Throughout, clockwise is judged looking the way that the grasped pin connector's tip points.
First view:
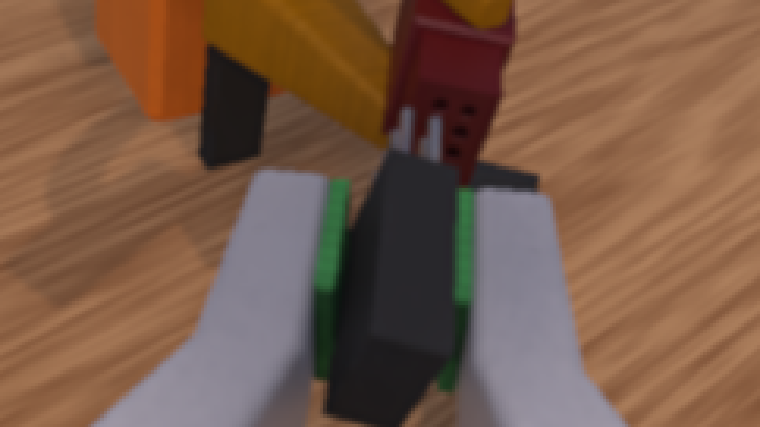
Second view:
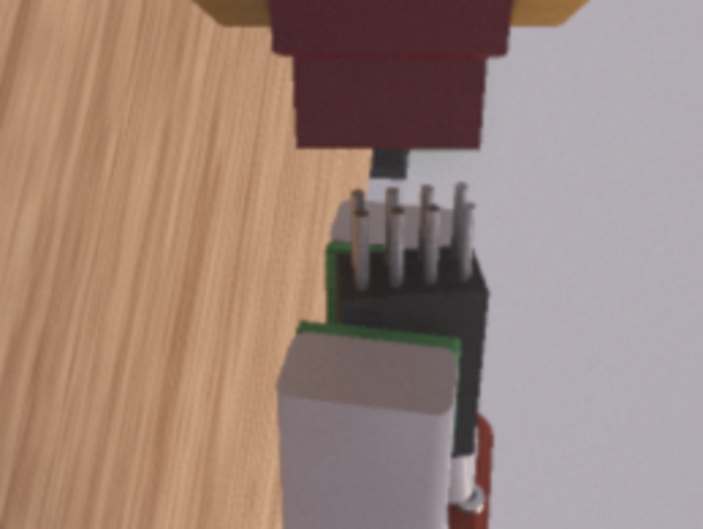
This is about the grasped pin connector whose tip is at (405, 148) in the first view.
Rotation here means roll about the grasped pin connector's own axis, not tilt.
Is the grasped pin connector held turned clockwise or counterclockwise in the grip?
Clockwise
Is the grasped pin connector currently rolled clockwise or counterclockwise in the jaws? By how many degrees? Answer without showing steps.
17 deg clockwise
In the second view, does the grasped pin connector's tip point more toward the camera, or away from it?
Toward
